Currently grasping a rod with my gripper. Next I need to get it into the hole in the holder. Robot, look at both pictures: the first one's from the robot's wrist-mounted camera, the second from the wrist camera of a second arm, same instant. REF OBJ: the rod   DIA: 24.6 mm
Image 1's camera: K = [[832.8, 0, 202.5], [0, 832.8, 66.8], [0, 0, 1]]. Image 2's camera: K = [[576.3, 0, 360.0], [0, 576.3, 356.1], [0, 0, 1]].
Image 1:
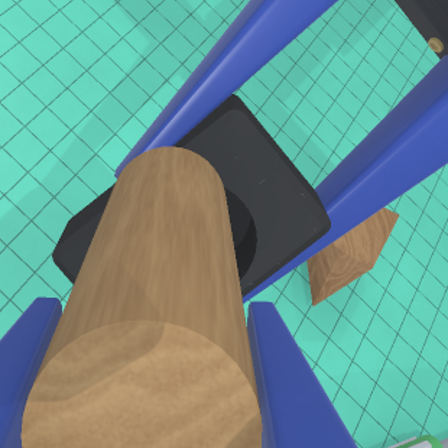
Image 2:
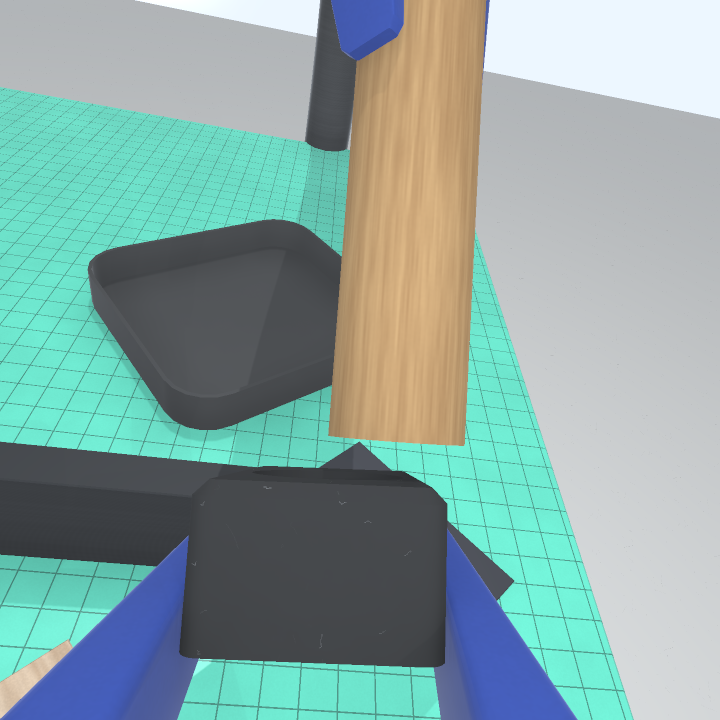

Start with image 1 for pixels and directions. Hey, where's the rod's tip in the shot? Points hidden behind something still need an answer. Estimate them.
(169, 202)
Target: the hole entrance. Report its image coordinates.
(195, 240)
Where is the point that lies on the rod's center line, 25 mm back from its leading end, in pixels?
(165, 236)
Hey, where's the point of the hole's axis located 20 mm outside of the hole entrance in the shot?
(195, 273)
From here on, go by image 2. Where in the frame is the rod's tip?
(395, 440)
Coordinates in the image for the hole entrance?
(328, 474)
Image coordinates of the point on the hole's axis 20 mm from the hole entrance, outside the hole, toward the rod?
(333, 366)
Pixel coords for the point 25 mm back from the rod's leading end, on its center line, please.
(404, 305)
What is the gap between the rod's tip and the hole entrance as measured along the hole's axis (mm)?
6.7
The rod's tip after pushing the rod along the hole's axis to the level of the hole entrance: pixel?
(394, 477)
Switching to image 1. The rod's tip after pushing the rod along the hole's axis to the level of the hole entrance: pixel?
(170, 193)
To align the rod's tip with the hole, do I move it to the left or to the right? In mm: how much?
6.4 mm right
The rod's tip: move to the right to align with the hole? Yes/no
Yes
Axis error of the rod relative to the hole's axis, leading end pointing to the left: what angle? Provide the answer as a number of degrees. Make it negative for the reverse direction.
0
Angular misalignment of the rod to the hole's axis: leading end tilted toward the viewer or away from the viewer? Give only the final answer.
Away
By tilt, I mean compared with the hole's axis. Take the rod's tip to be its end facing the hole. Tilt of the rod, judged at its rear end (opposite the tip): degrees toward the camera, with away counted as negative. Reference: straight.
3°
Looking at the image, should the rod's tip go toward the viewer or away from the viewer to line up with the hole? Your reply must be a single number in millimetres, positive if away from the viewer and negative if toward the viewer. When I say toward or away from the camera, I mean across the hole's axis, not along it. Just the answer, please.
+10.4
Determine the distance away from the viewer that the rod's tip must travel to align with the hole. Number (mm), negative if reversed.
+10.4
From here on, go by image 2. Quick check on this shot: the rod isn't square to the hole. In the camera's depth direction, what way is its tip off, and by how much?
Away from the camera, 2°
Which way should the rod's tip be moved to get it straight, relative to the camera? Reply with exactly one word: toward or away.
toward
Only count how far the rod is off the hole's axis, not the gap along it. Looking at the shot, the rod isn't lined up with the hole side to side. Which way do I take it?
Left
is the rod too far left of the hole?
no
